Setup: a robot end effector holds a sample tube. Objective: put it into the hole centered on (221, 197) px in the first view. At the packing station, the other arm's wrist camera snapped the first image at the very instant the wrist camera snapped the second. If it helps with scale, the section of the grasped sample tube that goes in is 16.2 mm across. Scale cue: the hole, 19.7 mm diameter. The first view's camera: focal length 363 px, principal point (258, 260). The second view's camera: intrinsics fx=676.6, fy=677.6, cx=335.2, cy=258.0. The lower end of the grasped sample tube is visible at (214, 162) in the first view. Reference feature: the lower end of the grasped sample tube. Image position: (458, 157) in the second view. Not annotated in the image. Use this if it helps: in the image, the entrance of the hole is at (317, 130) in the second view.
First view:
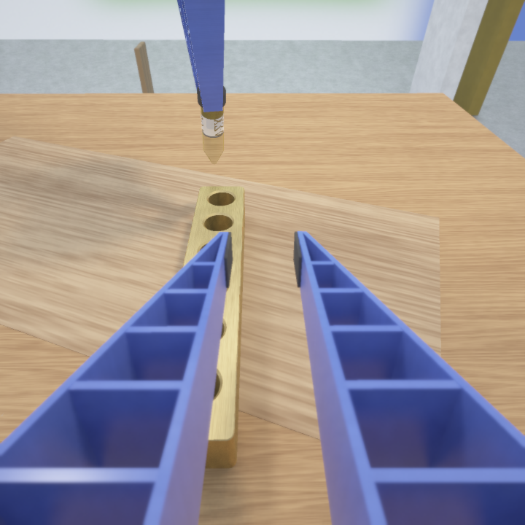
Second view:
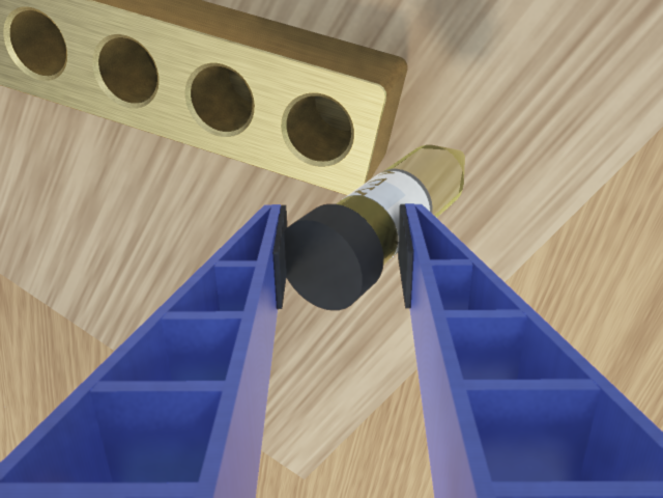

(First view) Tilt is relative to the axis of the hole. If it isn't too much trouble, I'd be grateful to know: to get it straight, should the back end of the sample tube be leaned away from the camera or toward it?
Away
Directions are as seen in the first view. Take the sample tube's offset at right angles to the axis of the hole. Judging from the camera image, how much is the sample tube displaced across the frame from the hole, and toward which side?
4 mm toward the left
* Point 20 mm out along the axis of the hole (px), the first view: (219, 173)
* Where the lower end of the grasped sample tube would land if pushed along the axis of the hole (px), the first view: (214, 171)
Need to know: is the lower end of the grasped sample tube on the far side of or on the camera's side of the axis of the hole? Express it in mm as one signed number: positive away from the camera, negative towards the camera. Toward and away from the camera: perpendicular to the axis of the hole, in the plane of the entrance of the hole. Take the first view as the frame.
41
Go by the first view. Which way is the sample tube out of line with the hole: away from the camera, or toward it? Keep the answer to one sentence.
It is out of line away from the camera.
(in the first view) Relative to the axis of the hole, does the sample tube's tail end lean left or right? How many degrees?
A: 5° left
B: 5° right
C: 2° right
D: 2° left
C
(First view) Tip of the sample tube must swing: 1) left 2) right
2
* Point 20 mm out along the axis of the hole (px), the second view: (294, 156)
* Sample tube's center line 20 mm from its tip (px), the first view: (213, 143)
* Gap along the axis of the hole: 8 mm
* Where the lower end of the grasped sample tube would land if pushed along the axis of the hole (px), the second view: (462, 145)
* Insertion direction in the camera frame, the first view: [-0.01, 0.74, 0.67]
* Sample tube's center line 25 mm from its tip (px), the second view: (413, 192)
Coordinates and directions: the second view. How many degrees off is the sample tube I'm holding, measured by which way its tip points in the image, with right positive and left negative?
17°
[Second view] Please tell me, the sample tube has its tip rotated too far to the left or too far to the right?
Too far to the right.
